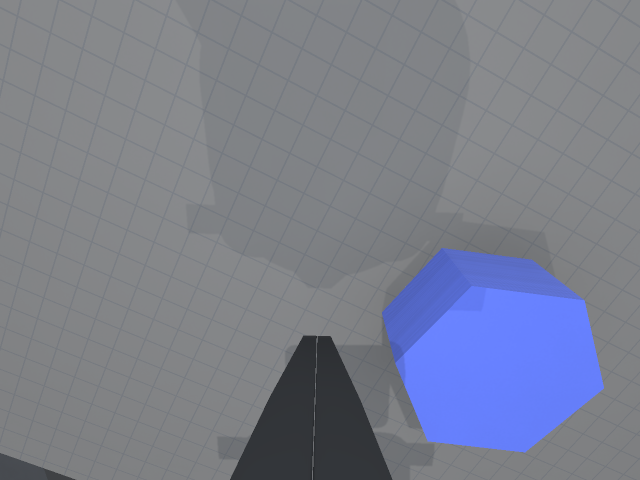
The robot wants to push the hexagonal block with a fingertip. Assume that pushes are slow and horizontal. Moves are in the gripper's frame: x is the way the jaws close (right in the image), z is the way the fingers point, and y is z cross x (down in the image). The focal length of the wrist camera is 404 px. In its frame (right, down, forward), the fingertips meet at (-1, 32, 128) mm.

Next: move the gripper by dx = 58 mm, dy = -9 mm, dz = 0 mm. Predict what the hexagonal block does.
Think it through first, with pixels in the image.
The push goes from (316, 342) to (503, 323).
In the image, it goes mostly right.
The center of mass is at (482, 346). Projected to the push's height, it's at (494, 366).
The push's line passes above the center of mass.
Pushing right, above the center of mass, turns it clockwise.
Answer: It slides, and turns clockwise by about 25° (seen from above).
